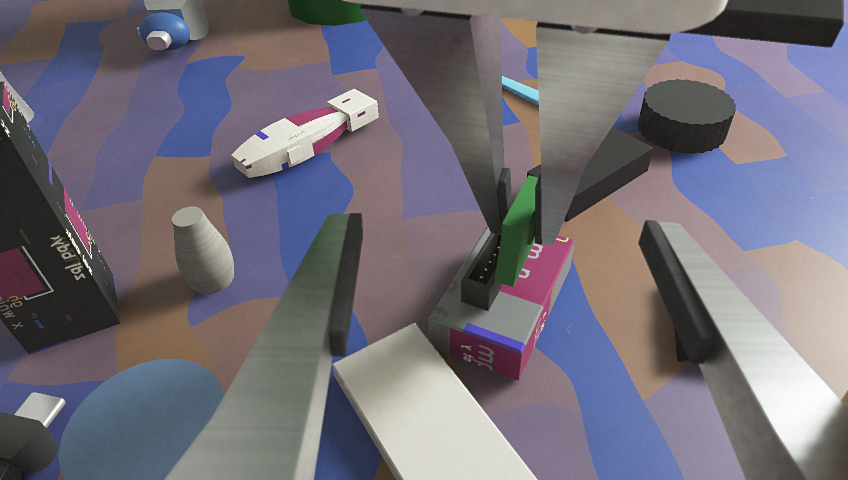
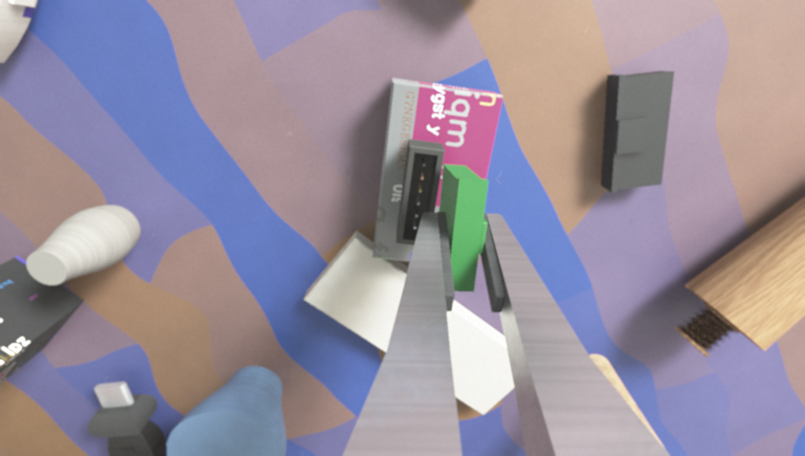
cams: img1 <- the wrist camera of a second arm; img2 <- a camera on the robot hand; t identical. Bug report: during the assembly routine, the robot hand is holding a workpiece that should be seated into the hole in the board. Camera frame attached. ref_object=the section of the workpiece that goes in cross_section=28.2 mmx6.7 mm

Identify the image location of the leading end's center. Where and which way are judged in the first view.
x=516, y=259

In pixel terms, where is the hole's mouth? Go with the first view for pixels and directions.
x=492, y=255

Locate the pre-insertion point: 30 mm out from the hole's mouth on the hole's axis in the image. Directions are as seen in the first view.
x=495, y=191

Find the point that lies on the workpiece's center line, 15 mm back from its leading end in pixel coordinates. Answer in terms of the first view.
x=521, y=227

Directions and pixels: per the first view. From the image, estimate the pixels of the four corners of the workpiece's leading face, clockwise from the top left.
x=518, y=234, x=536, y=239, x=513, y=288, x=494, y=282

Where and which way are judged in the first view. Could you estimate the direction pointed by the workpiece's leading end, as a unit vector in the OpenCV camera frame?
[-0.04, 0.76, 0.65]

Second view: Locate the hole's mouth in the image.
x=419, y=198

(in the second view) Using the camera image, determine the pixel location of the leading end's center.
x=449, y=210

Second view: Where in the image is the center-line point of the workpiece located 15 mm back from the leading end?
x=458, y=224

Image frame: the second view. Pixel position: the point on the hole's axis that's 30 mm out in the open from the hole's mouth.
x=425, y=236

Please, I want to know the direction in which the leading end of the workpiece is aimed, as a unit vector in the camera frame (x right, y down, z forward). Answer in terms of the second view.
[-0.08, -0.31, 0.95]

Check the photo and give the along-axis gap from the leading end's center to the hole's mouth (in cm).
0.30

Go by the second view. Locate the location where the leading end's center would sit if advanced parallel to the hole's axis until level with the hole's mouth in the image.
x=448, y=206

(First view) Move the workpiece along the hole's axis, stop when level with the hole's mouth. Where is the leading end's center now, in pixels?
x=515, y=265

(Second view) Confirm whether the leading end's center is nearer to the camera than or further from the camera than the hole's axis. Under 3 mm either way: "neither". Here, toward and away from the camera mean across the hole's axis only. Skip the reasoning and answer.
Further

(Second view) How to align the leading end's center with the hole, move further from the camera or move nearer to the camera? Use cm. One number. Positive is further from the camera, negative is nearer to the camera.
-0.48

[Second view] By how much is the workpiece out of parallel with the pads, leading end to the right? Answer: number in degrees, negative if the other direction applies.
-4.1

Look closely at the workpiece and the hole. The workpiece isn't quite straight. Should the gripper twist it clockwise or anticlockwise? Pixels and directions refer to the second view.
clockwise

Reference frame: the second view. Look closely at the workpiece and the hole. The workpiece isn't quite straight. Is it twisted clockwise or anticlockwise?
anticlockwise

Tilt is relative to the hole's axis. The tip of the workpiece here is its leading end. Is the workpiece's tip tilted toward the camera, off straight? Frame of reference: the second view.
No.

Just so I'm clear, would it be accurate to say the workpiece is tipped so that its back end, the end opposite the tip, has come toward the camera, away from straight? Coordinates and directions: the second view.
Yes

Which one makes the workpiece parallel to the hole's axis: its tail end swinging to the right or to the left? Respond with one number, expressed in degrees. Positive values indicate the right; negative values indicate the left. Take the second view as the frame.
-4.0

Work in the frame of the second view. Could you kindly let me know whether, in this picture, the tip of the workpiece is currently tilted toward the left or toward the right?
The tip is tilted toward the left.

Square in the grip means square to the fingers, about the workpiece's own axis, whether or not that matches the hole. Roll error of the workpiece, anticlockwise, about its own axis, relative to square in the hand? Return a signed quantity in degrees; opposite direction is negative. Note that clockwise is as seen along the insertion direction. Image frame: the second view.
-2.6
